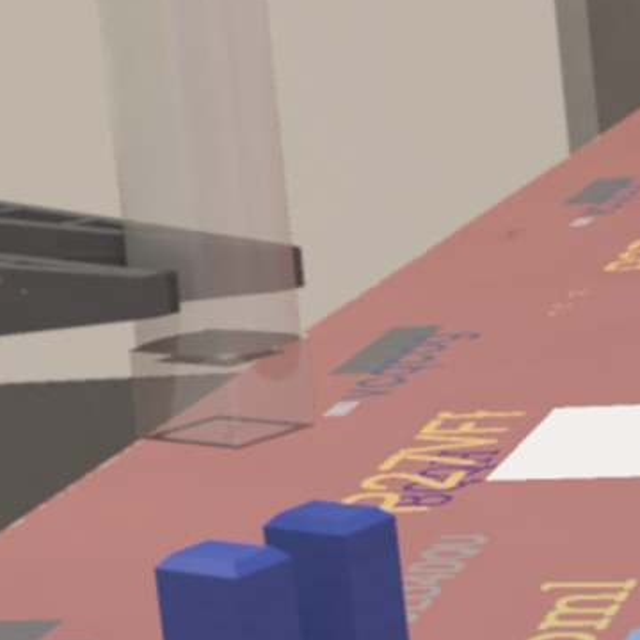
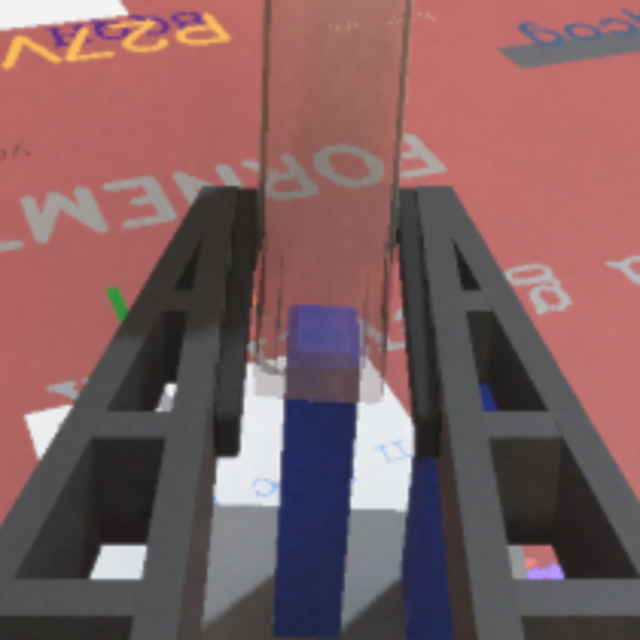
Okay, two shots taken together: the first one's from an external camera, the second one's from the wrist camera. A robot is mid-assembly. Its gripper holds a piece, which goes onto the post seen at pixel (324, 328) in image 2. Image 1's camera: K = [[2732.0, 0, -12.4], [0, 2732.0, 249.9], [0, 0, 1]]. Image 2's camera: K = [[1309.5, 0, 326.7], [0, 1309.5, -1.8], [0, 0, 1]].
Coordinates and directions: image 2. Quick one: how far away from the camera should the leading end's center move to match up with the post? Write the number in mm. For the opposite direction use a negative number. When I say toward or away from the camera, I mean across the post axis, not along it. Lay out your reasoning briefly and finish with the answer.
Image 2: leading end at [320, 351], post at [324, 328]
Image 1: leading end at [227, 431], post at [327, 509]
Let g be the gap along the axis, d the offset away from image 2's camera, and s the offset to the right in image 2
s ≈ -0.3 mm
In image 2 it looks -2.9 mm out along the axis: 0.8 g + 0.6 d = -2.9
In image 1 it looks 11.3 mm out along the axis: 0.97 g - 0.17 d - 0.17 s = 11.3
Solving: g = 8.7 mm, d = -16.5 mm
Answer: 16.5
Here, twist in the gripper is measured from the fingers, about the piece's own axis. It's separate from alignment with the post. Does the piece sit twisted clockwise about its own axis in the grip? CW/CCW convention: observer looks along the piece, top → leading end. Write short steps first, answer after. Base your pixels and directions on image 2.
Across its leading end, its midline runs from [258, 348] to [382, 355]
Square in the fingers, that would run from [258, 349] to [382, 354]
So it's rolled about 2° clockwise
Answer: Yes
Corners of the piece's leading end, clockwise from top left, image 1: [135, 439], [217, 414], [321, 424], [238, 450]
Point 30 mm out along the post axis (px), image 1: [300, 275]
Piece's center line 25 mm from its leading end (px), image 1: [207, 242]
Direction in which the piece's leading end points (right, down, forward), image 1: [0.12, 0.99, 0.13]
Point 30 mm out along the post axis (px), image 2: [336, 139]
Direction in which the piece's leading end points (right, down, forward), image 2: [-0.04, 0.92, 0.39]
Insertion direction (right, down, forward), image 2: [-0.05, 0.92, 0.39]
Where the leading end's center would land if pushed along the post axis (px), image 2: [316, 407]
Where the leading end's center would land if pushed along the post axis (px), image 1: [235, 497]
